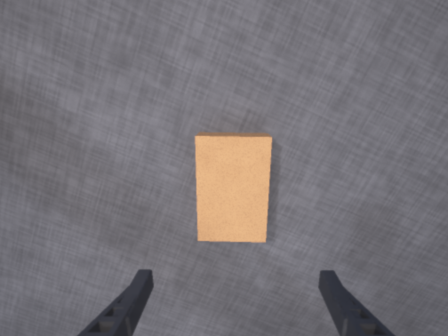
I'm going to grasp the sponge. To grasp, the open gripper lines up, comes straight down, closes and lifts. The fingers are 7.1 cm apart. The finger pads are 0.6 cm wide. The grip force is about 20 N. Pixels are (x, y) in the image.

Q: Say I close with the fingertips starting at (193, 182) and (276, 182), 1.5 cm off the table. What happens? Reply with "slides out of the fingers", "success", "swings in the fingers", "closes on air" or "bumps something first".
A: success
